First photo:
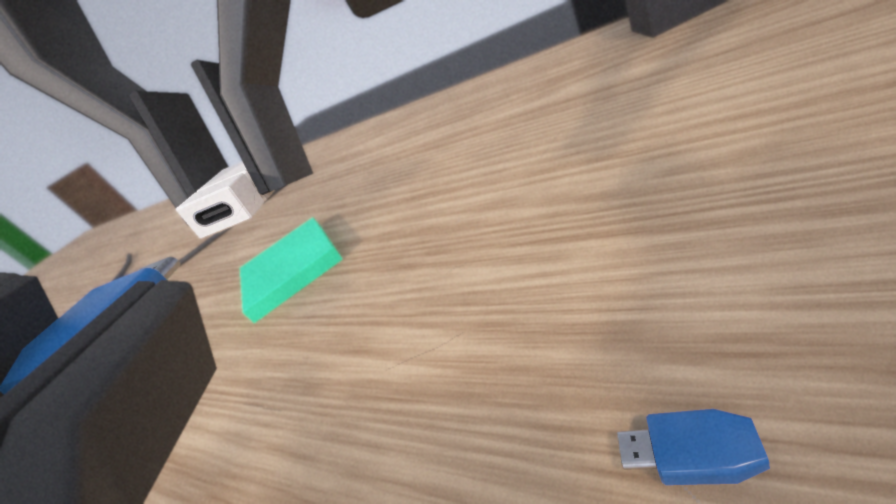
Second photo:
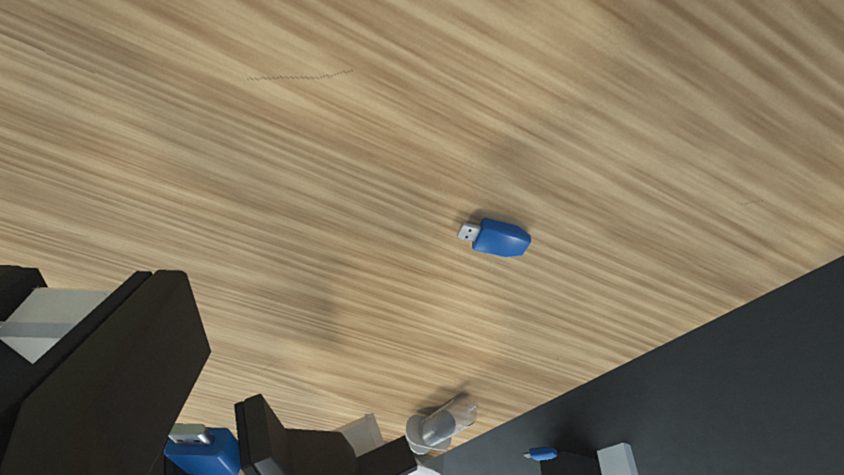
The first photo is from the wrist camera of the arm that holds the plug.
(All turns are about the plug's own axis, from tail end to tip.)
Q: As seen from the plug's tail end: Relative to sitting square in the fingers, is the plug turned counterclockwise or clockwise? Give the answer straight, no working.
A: counterclockwise
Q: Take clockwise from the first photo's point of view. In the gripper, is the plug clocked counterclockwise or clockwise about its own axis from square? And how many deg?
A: 25 deg counterclockwise
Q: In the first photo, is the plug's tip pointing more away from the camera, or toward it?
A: away
